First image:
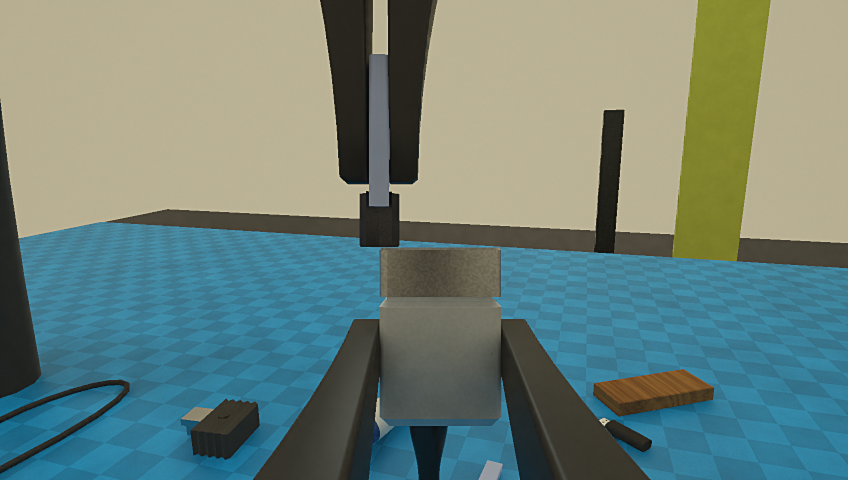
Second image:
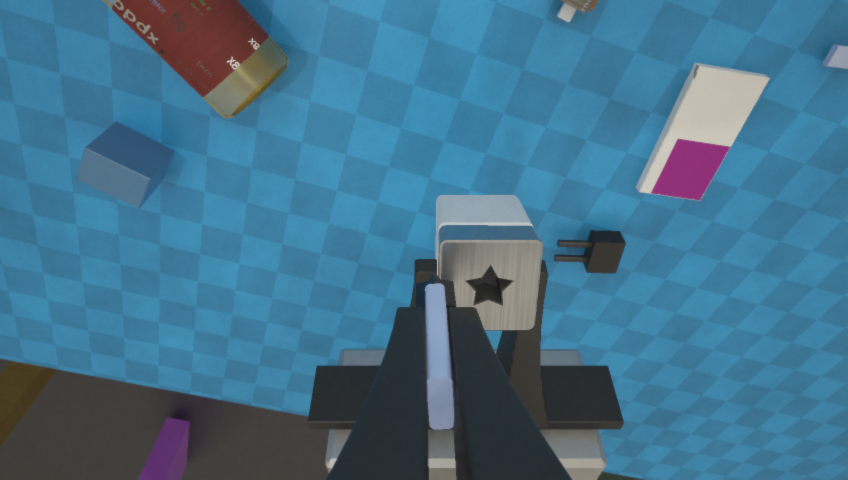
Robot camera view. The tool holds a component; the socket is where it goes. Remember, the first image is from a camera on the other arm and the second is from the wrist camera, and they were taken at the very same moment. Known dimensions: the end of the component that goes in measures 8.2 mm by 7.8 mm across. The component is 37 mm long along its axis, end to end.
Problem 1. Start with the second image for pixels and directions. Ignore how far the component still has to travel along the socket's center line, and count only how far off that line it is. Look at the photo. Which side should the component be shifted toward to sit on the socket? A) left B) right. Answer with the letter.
B

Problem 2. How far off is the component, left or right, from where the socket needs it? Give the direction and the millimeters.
11.9 mm left

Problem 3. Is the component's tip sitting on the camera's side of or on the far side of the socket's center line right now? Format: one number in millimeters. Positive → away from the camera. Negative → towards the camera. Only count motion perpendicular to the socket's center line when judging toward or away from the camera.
-2.2

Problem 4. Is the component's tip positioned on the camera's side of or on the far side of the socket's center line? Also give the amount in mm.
2.2 mm to the camera's side

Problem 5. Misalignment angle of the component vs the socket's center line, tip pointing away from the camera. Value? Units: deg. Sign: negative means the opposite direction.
0.0

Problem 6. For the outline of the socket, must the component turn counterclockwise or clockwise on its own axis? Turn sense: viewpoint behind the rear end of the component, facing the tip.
Clockwise

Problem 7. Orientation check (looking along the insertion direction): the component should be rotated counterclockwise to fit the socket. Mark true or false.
False

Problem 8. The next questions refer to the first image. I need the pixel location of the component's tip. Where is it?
(379, 246)

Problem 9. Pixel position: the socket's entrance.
(438, 247)

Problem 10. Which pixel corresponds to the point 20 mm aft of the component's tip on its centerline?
(379, 148)

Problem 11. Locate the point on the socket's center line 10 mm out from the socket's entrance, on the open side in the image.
(438, 198)

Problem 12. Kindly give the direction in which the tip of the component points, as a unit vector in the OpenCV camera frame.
[0.00, 1.00, -0.01]

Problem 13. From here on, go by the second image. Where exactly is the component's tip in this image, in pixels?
(435, 287)

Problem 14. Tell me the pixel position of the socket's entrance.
(489, 287)

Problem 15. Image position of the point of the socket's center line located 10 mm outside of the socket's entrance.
(495, 311)

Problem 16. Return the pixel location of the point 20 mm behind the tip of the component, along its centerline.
(437, 339)

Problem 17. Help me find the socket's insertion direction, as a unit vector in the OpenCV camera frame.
[0.00, -0.40, 0.92]

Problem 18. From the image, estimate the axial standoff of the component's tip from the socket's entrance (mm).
0.2

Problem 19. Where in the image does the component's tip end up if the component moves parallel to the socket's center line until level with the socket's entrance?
(435, 286)

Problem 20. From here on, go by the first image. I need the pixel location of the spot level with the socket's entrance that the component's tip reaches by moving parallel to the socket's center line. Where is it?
(379, 247)
